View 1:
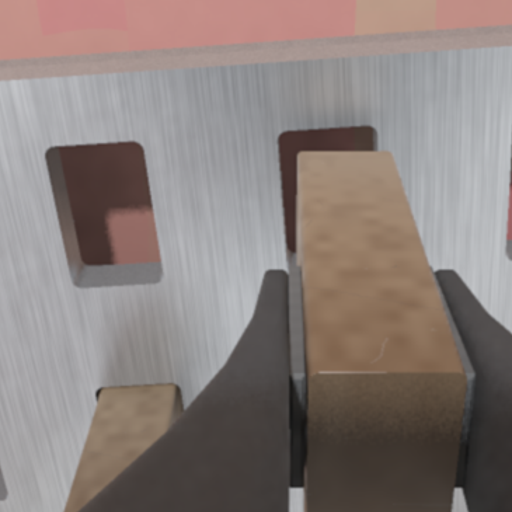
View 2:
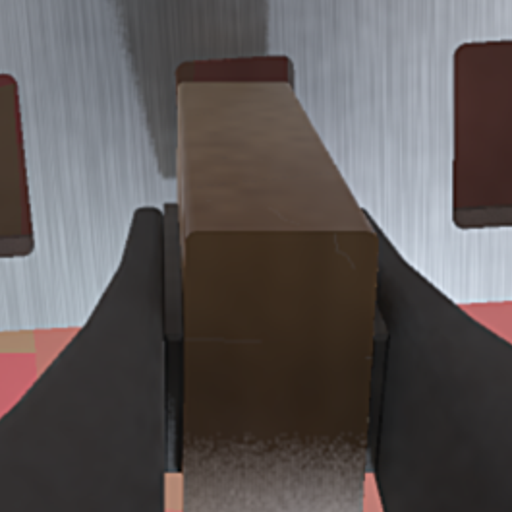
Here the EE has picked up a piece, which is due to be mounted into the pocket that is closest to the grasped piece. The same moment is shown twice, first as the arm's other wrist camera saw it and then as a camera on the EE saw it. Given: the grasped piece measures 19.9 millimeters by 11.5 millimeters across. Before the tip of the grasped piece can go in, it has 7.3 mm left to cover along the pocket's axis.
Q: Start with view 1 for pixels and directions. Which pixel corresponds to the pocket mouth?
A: (330, 203)

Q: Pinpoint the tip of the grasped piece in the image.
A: (342, 225)

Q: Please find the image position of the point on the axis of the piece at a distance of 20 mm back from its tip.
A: (356, 313)

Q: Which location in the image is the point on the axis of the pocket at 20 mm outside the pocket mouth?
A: (340, 280)

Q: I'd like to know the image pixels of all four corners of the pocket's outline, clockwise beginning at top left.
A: (276, 131), (377, 124), (380, 269), (287, 275)

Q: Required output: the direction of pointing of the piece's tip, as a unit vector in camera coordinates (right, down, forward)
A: [-0.01, -0.43, 0.90]

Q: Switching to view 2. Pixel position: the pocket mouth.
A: (238, 152)

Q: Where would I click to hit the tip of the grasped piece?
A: (232, 176)

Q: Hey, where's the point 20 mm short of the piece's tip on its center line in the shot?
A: (247, 246)

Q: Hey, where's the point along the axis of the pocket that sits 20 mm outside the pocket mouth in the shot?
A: (253, 212)

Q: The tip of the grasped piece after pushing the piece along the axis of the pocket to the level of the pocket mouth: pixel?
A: (228, 156)

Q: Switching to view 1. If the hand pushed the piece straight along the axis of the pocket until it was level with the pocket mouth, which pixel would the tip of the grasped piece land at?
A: (339, 200)

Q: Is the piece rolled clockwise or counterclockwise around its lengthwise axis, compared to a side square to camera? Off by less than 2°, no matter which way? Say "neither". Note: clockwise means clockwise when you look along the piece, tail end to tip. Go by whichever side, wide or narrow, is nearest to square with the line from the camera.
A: clockwise

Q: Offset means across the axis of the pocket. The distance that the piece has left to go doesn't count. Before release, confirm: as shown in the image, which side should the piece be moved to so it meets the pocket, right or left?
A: Left

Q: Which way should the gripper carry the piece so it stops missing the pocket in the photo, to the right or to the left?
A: It should carry it to the left.

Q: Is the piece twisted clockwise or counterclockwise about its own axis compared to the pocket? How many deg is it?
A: 3.9° clockwise

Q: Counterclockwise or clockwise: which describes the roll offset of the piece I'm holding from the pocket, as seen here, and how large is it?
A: Clockwise, 3.9°.
